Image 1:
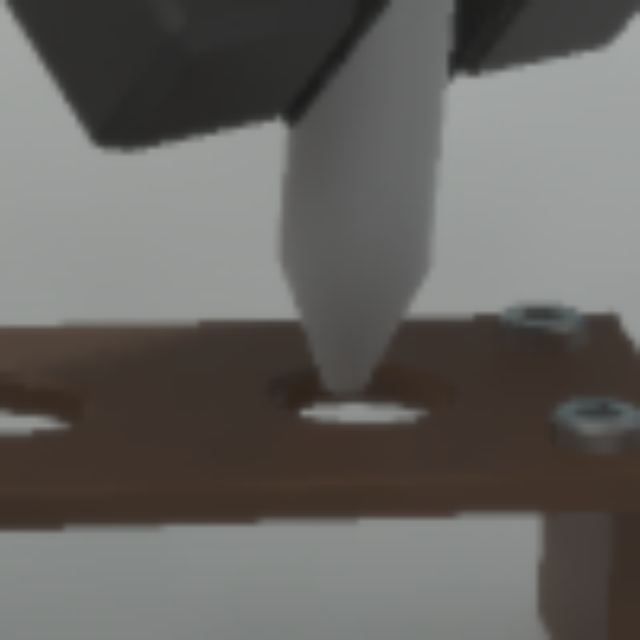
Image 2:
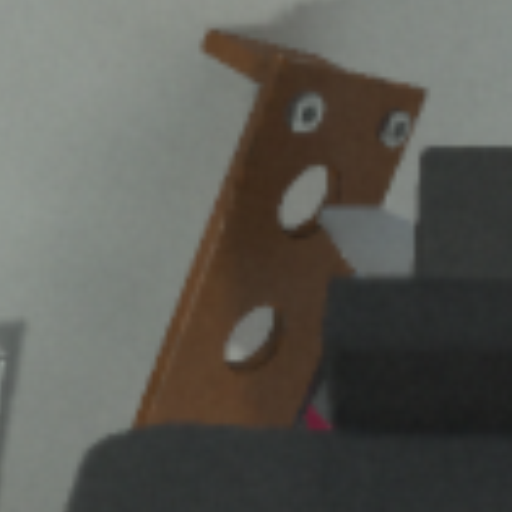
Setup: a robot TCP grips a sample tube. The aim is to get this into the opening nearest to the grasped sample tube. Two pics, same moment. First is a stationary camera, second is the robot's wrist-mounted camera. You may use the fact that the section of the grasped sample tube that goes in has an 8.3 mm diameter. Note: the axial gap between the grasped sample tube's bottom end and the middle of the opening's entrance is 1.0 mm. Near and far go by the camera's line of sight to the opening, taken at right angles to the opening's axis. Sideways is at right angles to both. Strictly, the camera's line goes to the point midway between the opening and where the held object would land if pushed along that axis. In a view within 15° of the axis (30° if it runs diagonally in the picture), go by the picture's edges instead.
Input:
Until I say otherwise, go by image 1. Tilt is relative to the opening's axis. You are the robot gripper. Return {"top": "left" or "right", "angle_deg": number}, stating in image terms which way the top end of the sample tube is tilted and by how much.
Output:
{"top": "right", "angle_deg": 4}

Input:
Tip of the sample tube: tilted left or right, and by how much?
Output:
Left by 4°

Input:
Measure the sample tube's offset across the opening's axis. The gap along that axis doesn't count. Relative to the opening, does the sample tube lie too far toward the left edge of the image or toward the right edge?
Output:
It lies too far toward the left edge.

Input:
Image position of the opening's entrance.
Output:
[361, 392]

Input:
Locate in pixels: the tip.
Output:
[343, 387]

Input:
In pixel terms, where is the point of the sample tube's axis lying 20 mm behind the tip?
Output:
[371, 41]

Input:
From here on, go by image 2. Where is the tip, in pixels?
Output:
[324, 215]

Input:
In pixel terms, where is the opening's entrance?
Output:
[311, 202]

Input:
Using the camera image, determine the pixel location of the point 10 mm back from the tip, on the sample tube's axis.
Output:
[385, 247]

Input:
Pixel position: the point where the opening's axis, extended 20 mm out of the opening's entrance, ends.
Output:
[429, 275]

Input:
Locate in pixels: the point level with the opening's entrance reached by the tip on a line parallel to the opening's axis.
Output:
[318, 212]

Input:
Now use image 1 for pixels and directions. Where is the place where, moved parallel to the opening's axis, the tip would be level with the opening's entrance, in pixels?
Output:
[343, 404]
